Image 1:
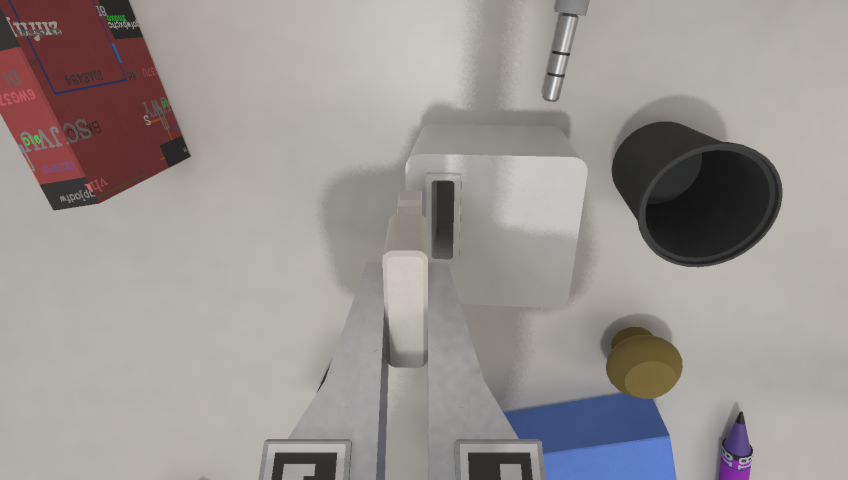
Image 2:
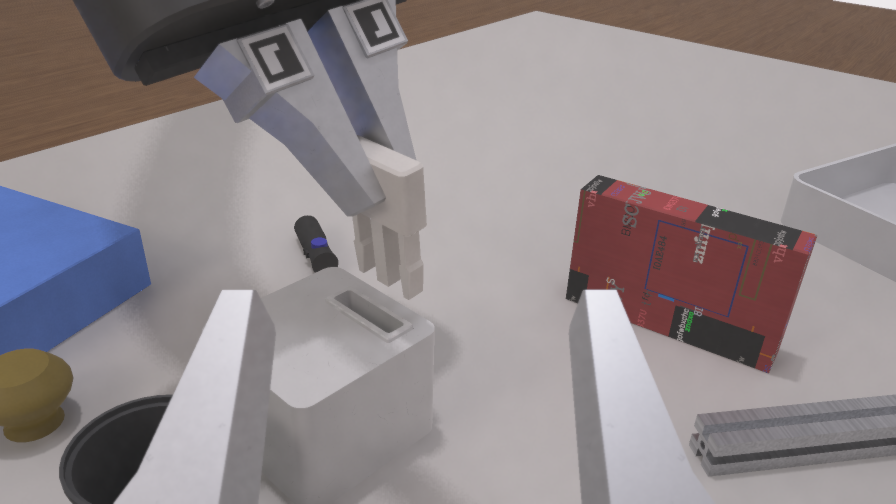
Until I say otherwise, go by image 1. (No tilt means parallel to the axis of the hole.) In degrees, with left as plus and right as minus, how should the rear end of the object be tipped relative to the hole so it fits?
+5°
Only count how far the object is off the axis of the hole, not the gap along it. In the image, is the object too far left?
Yes
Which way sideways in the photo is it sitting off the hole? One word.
left
